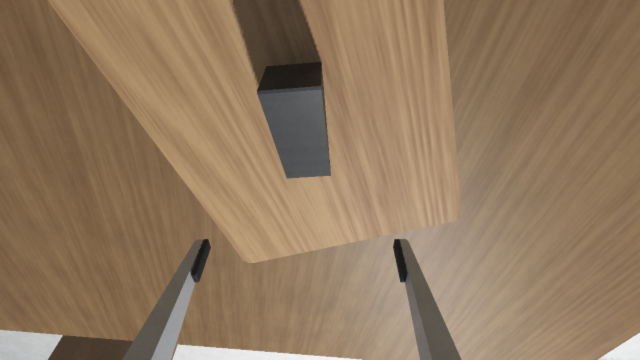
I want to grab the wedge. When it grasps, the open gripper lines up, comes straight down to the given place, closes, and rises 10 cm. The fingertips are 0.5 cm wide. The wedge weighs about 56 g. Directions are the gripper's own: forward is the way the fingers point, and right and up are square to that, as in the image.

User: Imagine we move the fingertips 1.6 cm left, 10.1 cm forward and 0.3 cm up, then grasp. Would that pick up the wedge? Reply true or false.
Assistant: true

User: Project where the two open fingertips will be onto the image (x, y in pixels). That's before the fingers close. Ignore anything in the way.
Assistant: [227, 117] and [343, 116]

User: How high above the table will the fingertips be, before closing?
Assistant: 1.5 cm

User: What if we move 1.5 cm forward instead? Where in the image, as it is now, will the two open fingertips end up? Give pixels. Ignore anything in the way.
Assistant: [219, 216] and [387, 215]

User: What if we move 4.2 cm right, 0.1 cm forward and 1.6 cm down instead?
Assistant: [315, 265] and [487, 265]

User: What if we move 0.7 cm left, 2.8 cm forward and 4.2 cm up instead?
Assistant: [188, 115] and [378, 114]

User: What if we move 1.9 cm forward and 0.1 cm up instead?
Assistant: [220, 209] and [386, 208]
